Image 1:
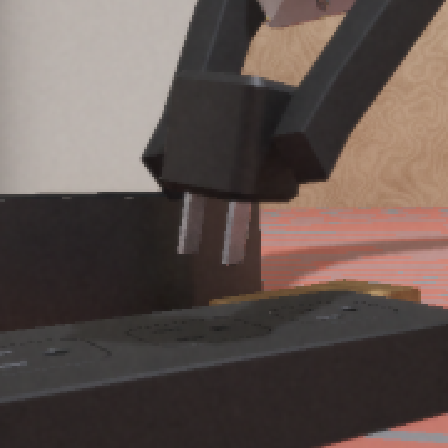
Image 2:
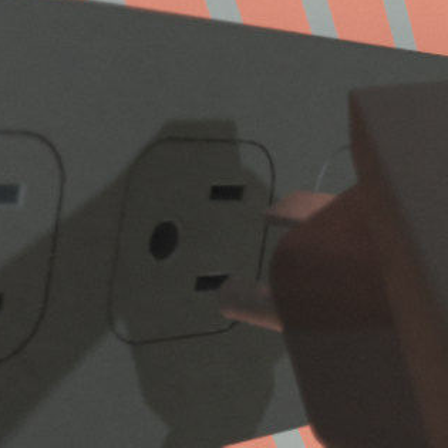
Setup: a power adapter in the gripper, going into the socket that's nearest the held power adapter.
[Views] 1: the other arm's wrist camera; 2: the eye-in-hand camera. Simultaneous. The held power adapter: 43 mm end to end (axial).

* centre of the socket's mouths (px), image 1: (199, 331)
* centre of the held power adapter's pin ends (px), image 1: (221, 257)
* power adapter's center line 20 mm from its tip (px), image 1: (232, 176)
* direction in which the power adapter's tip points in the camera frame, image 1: [-0.14, 0.99, 0.04]
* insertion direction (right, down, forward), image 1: [0.02, 1.00, 0.00]
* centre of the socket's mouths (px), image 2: (196, 239)
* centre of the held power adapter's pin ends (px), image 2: (262, 272)
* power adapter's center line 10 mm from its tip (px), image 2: (323, 285)
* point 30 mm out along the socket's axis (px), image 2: (381, 302)
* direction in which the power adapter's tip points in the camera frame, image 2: [-0.65, -0.04, 0.76]
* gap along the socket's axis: 16.9 mm
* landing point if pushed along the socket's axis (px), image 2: (163, 238)
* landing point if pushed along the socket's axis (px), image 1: (223, 327)
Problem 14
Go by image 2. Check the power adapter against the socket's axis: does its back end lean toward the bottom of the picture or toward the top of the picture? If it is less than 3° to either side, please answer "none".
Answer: up
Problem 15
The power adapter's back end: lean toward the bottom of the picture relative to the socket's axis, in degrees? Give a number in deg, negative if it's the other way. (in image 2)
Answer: -5
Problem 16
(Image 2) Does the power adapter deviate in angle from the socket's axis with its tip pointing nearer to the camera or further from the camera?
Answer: further
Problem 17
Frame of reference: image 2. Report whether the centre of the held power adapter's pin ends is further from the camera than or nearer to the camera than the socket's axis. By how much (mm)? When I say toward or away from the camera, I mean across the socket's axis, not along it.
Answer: 6.3 mm nearer
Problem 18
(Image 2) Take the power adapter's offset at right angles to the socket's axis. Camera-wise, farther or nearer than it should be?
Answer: Nearer
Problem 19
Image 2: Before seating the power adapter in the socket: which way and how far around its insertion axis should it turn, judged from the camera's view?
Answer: clockwise 27°
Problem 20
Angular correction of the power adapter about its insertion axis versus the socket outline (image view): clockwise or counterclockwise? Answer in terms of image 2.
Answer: clockwise
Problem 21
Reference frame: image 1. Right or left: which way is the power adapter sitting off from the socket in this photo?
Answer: right
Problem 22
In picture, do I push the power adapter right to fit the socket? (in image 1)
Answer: No
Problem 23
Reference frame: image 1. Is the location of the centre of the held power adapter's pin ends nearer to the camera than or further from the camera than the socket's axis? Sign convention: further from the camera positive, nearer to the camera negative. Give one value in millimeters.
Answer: 2.6
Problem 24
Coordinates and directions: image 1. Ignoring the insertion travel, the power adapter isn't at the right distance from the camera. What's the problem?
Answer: It's too far from the camera.
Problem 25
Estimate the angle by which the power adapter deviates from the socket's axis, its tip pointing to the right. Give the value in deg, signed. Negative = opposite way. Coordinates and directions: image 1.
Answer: -9
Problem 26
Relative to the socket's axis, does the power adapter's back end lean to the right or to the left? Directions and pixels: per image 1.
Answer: right
